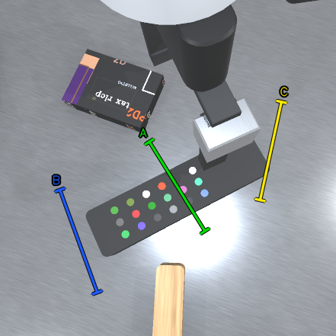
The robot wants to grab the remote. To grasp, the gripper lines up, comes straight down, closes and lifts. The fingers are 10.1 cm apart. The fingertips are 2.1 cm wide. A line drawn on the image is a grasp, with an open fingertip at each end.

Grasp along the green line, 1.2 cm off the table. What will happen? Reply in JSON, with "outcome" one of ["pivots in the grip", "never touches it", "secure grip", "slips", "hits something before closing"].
{"outcome": "secure grip"}
